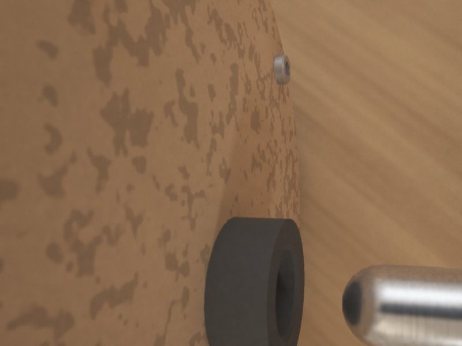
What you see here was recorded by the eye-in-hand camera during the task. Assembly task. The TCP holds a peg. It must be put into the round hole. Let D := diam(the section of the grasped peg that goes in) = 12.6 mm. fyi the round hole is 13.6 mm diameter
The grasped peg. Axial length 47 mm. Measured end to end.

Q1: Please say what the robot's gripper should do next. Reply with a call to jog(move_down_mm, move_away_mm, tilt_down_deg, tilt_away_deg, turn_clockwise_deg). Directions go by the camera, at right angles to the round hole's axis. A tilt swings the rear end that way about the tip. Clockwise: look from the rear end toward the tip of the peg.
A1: jog(-0.9, -0.8, 1, -5, 0)
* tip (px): (342, 303)
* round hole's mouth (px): (288, 292)
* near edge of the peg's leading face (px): (342, 303)
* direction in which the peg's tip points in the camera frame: [-0.96, 0.01, 0.29]
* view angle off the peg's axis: 88 deg
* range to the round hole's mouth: 7.0 cm
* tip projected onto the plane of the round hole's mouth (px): (289, 298)
